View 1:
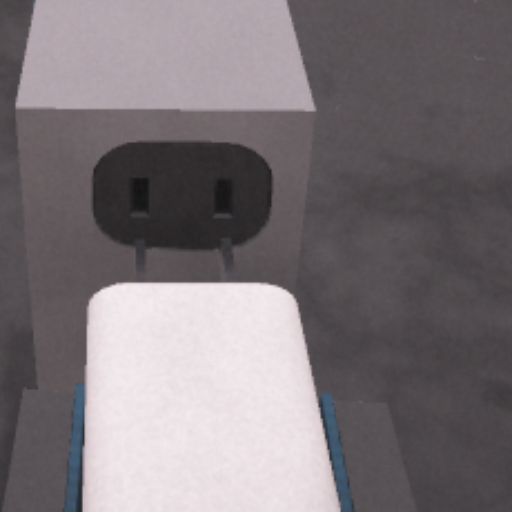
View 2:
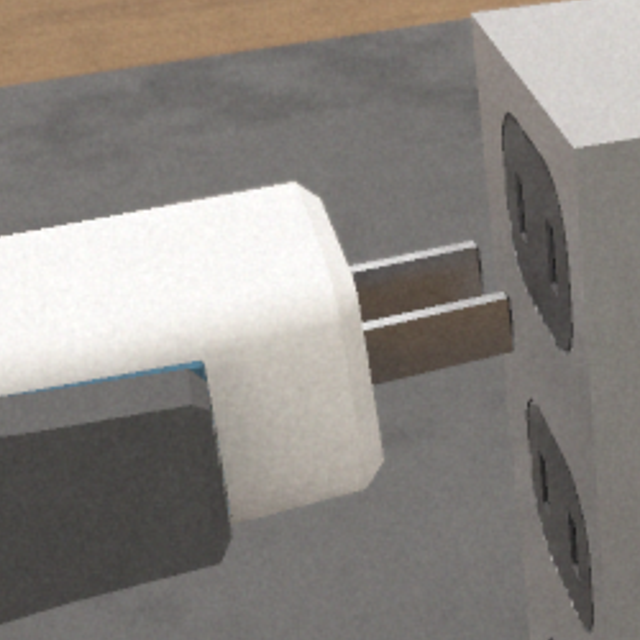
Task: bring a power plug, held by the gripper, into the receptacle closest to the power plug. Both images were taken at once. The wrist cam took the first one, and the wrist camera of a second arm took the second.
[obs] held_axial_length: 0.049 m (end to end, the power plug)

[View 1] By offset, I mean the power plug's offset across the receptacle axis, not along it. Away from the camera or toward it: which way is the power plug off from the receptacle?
away
